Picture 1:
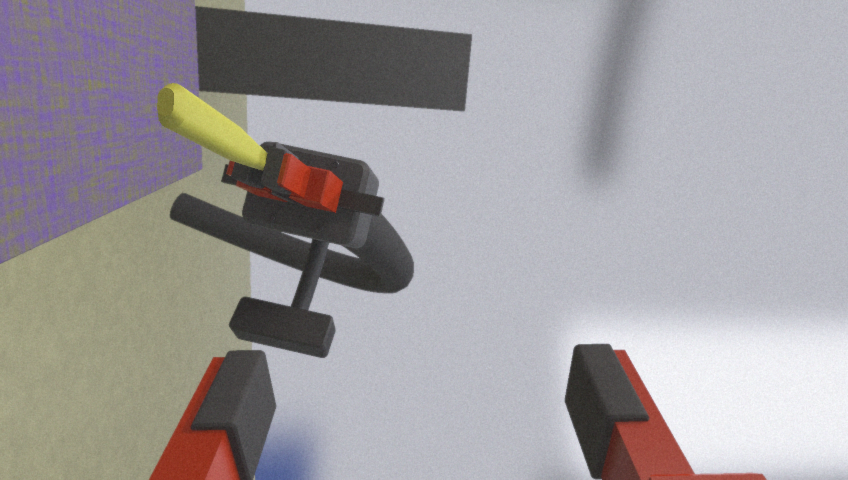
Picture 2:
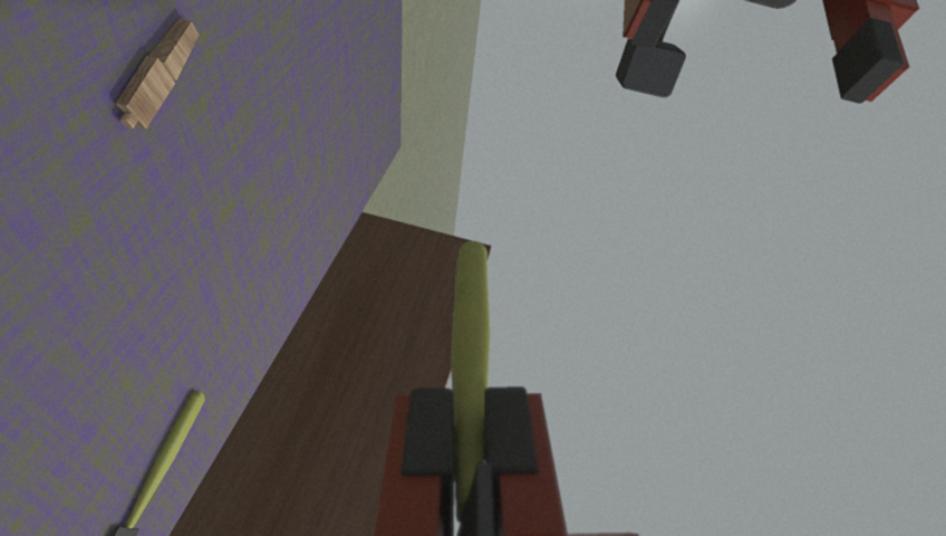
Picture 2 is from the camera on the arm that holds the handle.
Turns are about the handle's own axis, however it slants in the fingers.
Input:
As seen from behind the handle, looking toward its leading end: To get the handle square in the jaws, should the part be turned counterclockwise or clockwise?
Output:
Counterclockwise
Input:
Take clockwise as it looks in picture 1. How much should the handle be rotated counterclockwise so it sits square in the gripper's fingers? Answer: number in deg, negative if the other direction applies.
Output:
-11.6
